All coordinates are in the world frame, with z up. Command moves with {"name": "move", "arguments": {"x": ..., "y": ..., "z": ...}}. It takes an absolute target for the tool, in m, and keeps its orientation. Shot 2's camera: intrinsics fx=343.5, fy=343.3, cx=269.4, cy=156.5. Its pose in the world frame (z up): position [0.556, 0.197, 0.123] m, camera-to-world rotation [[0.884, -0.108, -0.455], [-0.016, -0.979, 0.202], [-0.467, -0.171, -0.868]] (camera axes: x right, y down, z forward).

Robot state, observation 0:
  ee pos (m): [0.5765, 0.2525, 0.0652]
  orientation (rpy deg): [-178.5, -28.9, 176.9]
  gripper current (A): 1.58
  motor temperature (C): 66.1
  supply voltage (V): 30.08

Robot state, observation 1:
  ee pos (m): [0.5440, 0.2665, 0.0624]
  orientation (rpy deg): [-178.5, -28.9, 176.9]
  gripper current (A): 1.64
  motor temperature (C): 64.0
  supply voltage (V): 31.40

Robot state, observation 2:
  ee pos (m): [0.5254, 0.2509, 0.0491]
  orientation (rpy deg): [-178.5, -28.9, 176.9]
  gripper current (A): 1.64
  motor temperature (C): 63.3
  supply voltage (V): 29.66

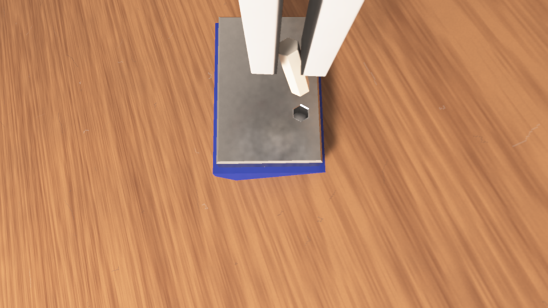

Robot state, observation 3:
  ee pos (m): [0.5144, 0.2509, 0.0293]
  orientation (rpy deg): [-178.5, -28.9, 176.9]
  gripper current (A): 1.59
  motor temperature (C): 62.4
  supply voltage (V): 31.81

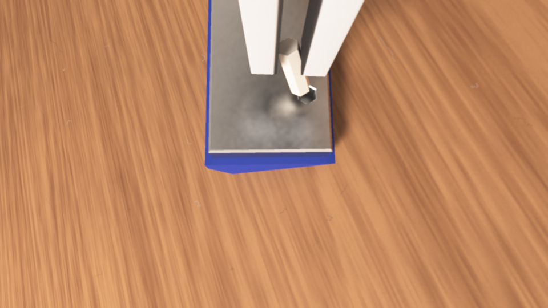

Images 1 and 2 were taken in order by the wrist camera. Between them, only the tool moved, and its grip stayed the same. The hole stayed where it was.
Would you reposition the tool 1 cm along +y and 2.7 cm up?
{"name": "move", "arguments": {"x": 0.5144, "y": 0.2609, "z": 0.0563}}

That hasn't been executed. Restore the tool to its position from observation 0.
{"name": "move", "arguments": {"x": 0.5765, "y": 0.2525, "z": 0.0652}}

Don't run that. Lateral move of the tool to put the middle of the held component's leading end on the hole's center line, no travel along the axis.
{"name": "move", "arguments": {"x": 0.5172, "y": 0.2506, "z": 0.0278}}
